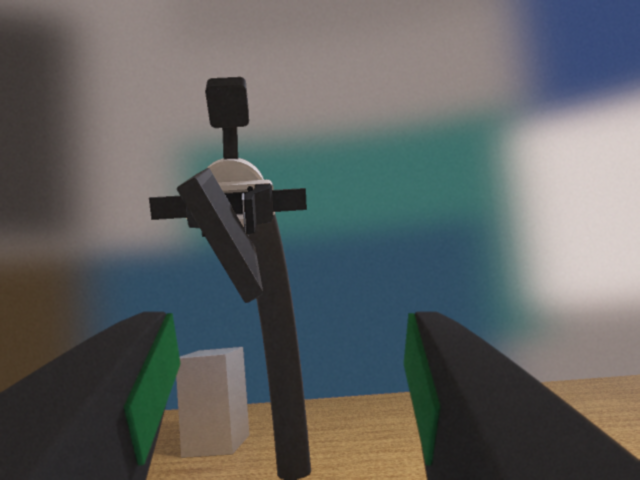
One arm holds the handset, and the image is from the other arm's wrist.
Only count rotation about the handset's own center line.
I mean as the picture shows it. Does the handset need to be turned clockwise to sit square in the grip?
Yes
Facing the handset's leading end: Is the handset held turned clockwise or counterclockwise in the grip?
Counterclockwise
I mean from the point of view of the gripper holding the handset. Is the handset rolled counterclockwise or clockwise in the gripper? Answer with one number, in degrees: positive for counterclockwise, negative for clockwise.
-25
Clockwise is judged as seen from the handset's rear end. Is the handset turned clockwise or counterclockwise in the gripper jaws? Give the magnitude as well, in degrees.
Clockwise, 25°
